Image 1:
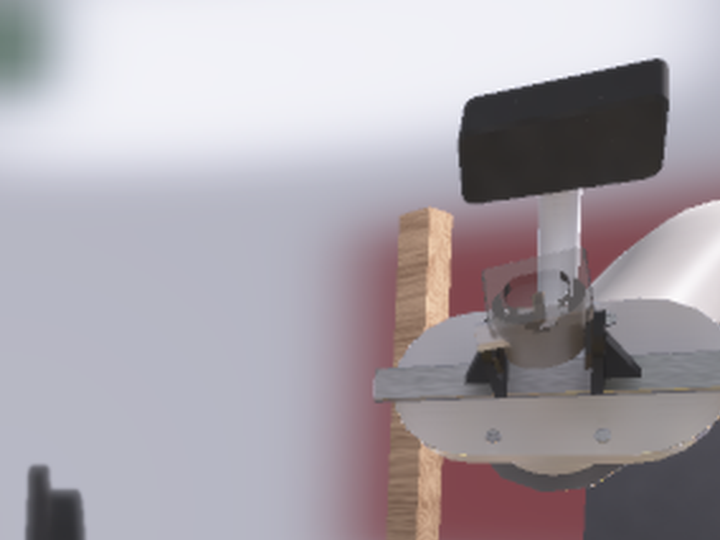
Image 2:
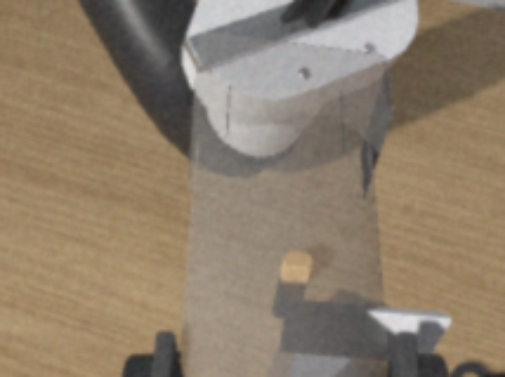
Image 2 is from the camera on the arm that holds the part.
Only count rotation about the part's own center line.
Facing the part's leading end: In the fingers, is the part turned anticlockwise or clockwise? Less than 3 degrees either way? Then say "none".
Anticlockwise
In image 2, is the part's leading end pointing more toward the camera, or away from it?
Away
